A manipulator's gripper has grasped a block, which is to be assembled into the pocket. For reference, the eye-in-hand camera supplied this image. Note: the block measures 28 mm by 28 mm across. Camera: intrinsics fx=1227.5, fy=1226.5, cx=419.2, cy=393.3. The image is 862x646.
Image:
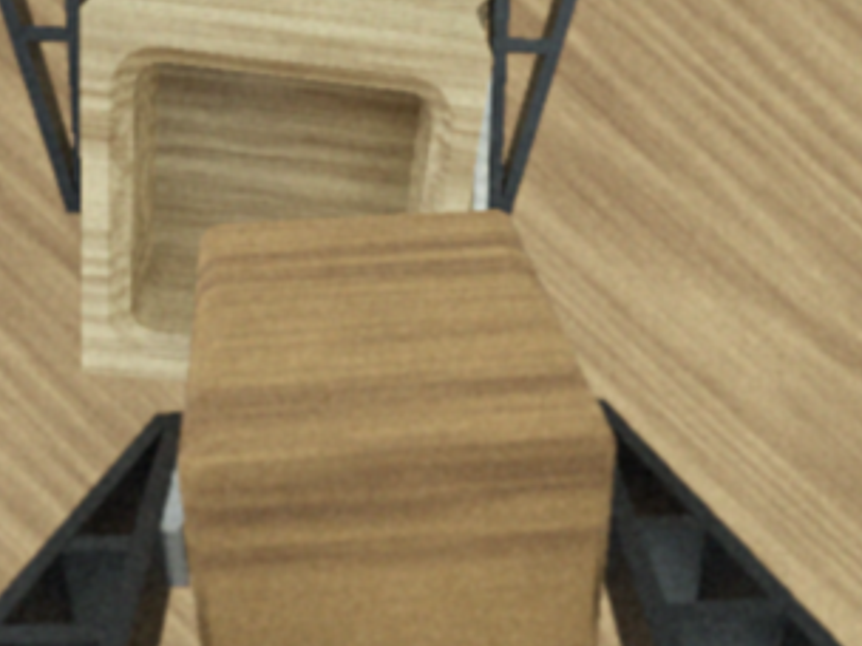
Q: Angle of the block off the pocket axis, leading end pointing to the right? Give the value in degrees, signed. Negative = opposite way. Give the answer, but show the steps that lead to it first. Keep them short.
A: Leading end at (363, 352)
30 mm back along its center line: (394, 548)
If it were straight, that would be at (364, 545)
The difference has a component of 29.8 px to the right
At about 13.74 px/mm, that's 29.8 / 13.74 = 2.2 mm
Its tail end leans asin(2.2 / 30) = 4° that way, so its leading end points to the left
=> -4

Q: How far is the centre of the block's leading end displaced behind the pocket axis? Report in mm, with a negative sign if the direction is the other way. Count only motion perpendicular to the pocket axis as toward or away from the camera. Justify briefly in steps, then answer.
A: Leading end at (363, 352), pocket at (275, 224)
Gap along the axis ≈ 13.2 mm
Pushed straight in, it lands at (363, 292)
Its miss has a component of 60.5 px away from the viewer
Scale that way ≈ 9.08 px/mm
Offset = 60.5 / 9.08 = 6.7 mm
=> 6.7

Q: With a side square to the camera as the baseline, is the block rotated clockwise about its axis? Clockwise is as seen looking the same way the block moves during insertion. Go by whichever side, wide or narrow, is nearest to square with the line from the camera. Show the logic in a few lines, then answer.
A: Across its leading end, its midline runs from (222, 361) to (501, 343)
Square to the camera, that would run from (224, 373) to (500, 330)
So it's rolled about 6° clockwise
=> Yes

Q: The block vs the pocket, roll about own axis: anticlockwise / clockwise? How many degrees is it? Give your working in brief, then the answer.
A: Across its leading end, its midline runs from (222, 361) to (501, 343)
Matched to the pocket, that would run from (222, 343) to (499, 360)
So it's rolled about 8° anticlockwise
=> Anticlockwise, 8 degrees

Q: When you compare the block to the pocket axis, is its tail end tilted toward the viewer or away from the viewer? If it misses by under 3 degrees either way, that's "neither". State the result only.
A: neither

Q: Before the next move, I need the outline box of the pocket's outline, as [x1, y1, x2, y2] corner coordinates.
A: [126, 64, 438, 364]

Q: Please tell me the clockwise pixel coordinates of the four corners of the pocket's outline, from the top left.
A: (130, 64), (438, 100), (400, 364), (126, 338)

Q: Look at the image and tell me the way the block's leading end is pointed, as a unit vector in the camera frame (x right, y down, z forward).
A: [-0.11, -0.50, 0.86]

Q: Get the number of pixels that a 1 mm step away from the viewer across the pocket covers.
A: 9.4
